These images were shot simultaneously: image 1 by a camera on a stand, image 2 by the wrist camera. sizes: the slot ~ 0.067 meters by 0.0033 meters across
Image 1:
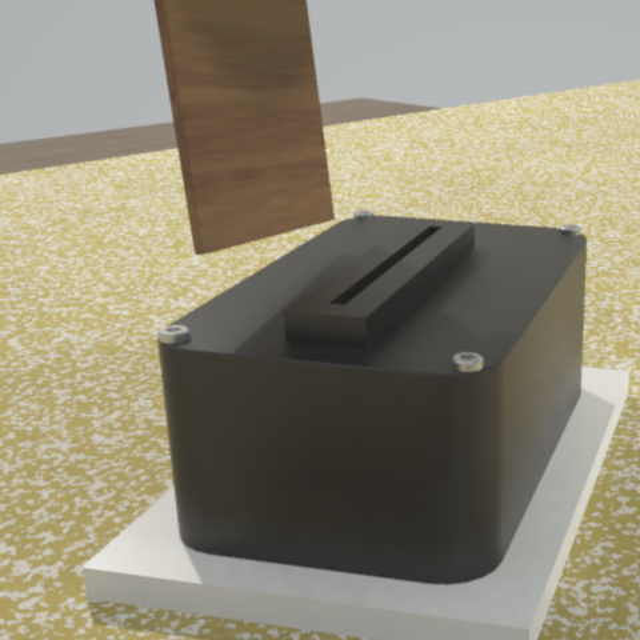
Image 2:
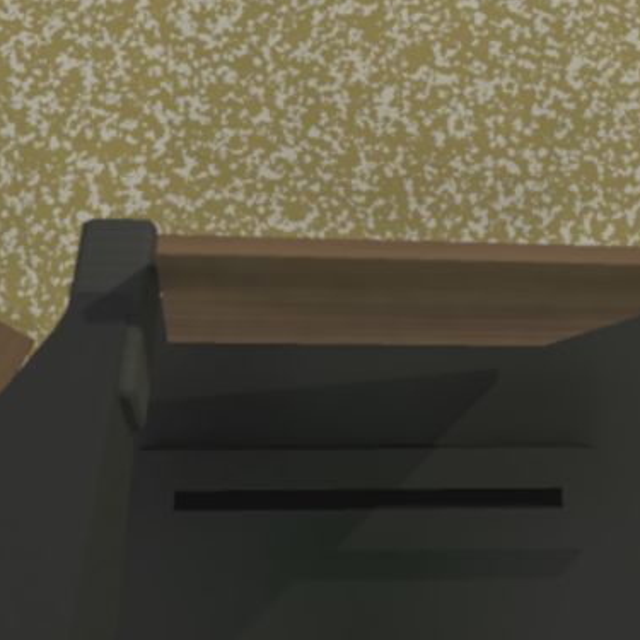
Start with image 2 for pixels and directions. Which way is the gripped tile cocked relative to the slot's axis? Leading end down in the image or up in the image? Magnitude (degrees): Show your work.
Leading end at (360, 338)
50 mm back along its center line: (433, 288)
If it were straight, that would be at (387, 345)
The difference has a component of 57.1 px up in the image
At about 8.4 px/mm, that's 57.1 / 8.4 = 6.8 mm
Its tail end leans asin(6.8 / 50) = 8° that way, so its leading end points down in the image
Final answer: down, 8 degrees
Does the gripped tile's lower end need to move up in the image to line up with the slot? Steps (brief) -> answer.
Leading end at (360, 338), slot at (369, 499)
Gap along the axis ≈ 4.1 mm
Pushed straight in, it lands at (358, 337)
Its miss has a component of 161.7 px up in the image
Scale that way ≈ 5.95 px/mm
Offset = 161.7 / 5.95 = 27.2 mm
Final answer: no
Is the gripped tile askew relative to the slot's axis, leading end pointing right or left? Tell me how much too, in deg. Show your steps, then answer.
Leading end at (360, 338)
50 mm back along its center line: (433, 288)
If it were straight, that would be at (387, 345)
The difference has a component of 47.9 px right
At about 8.22 px/mm, that's 47.9 / 8.22 = 5.8 mm
Its tail end leans asin(5.8 / 50) = 7° that way, so its leading end points left
Final answer: left, 7 degrees
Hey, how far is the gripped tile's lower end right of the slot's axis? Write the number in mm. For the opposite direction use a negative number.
-1.6
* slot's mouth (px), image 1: (392, 260)
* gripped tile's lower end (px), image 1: (273, 235)
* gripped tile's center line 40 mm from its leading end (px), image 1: (246, 48)
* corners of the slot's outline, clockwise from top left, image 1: (328, 303), (429, 225), (442, 226), (344, 304)
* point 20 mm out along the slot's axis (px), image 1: (390, 169)
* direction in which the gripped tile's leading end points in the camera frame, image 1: [0.09, 0.97, 0.24]
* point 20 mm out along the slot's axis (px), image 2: (379, 524)
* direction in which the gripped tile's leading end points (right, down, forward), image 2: [-0.14, 0.33, 0.93]
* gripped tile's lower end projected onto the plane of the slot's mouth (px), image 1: (274, 253)
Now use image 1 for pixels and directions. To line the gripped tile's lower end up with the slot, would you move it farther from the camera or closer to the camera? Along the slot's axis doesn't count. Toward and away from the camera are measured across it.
closer
